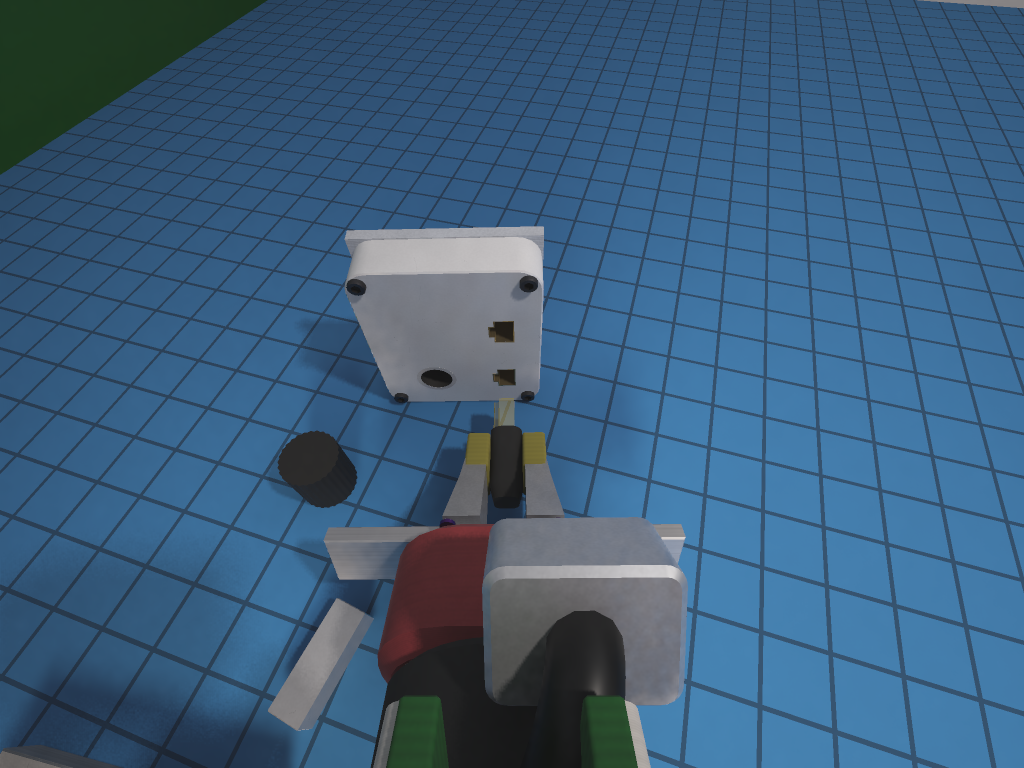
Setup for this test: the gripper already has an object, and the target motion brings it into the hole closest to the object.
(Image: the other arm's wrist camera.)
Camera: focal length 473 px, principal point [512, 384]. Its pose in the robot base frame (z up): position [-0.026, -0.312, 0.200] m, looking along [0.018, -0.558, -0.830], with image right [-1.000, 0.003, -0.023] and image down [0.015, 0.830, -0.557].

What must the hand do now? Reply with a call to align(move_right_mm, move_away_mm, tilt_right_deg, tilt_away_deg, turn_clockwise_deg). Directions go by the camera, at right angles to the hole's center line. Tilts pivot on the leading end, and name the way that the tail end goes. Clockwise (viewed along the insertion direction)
align(-0.2, -0.1, 0, 0, 0)
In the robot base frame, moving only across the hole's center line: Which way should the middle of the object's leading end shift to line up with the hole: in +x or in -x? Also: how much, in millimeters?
+x, 0.2 mm
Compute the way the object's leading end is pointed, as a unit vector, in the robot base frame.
[0.00, -1.00, 0.01]
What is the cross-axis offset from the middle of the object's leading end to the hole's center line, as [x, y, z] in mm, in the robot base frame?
[0.2, 0.0, 0.1]
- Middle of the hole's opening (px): [506, 377]
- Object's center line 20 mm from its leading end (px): [506, 445]
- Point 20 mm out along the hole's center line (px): [506, 415]
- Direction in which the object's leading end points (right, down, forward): [0.00, -0.83, 0.55]
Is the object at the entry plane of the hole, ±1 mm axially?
No
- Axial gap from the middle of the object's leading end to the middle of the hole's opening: 14.6 mm
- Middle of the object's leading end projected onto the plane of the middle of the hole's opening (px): [507, 377]
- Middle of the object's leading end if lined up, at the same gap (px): [506, 404]
